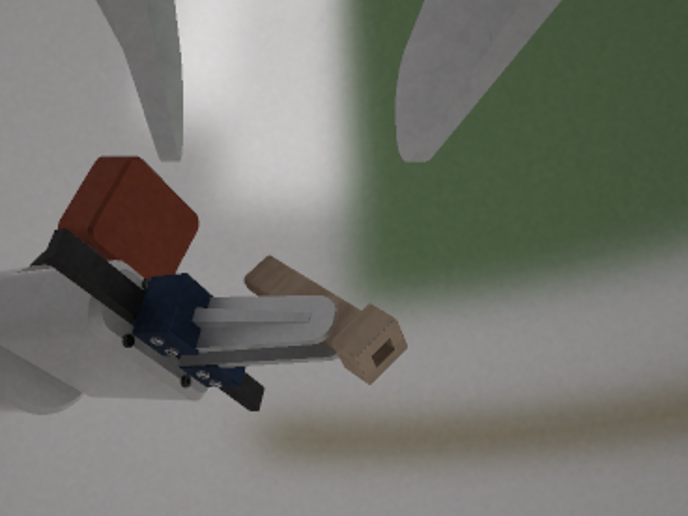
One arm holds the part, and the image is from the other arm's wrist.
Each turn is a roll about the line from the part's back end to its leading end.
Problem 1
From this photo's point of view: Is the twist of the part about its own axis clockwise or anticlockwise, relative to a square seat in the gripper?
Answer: clockwise

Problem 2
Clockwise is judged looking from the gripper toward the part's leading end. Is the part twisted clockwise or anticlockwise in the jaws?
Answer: anticlockwise

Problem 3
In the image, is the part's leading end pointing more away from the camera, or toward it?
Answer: toward
